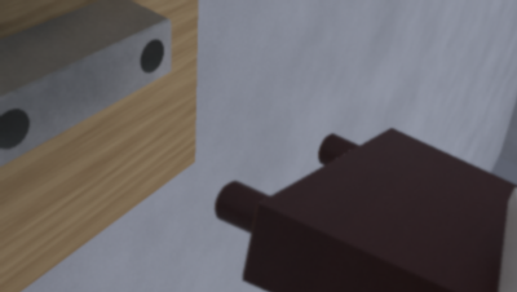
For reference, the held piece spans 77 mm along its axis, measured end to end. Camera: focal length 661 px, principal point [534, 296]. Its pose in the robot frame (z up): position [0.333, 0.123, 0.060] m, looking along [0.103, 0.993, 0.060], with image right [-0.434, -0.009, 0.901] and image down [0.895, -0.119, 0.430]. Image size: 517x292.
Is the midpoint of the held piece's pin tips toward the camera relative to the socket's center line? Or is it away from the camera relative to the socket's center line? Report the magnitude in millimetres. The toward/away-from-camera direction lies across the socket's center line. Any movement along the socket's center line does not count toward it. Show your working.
Leading end at [281, 169], socket at [89, 88]
Gap along the axis ≈ 40.7 mm
Pushed straight in, it lands at [77, 72]
Its miss has a component of 17.7 px toward the camera
Scale that way ≈ 3.7 px/mm
Offset = 17.7 / 3.7 = 4.8 mm
Answer: Toward, 4.8 mm
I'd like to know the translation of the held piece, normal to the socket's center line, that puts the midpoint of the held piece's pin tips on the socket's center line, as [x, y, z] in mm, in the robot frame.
[2.3, 4.6, 0.0]
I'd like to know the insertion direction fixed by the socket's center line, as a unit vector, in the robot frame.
[0.00, 0.00, -1.00]
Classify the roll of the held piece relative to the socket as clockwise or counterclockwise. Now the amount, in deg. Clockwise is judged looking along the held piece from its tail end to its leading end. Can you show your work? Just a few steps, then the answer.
Across its leading end, its midline runs from [277, 185] to [284, 153]
Matched to the socket, that would run from [280, 184] to [282, 155]
So it's rolled about 14° clockwise
Answer: Clockwise, 14°
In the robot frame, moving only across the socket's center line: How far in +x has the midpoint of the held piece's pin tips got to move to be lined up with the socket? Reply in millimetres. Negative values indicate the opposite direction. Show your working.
Move down in the image ≈ 1.9 mm, along [0.99, -0.10, 0.00]
Move away from the camera ≈ 4.8 mm, along [0.10, 0.99, 0.00]
x: 1.9 × 0.99 + 4.8 × 0.1 = 2.4 mm
Answer: +2.4
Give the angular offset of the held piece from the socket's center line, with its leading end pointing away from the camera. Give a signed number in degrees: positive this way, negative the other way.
+2
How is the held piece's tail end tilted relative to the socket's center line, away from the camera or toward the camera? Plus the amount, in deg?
Toward, 2°
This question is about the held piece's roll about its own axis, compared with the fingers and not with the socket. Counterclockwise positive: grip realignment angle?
+14°
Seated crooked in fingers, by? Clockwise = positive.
+14°
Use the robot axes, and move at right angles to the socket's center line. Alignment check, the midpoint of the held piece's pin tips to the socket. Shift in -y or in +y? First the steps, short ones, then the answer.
Move down in the image ≈ 1.9 mm, along [0.99, -0.10, 0.00]
Move away from the camera ≈ 4.8 mm, along [0.10, 0.99, 0.00]
y: 1.9 × -0.1 + 4.8 × 0.99 = 4.6 mm
Answer: +y
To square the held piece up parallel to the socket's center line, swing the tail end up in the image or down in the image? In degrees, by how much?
Down, 1°
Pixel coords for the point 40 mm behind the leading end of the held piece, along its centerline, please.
[475, 257]
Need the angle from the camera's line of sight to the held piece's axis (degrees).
68°
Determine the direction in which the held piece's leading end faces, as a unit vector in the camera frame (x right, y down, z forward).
[-0.91, -0.41, -0.02]
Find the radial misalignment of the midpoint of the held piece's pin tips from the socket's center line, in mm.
5.1 mm
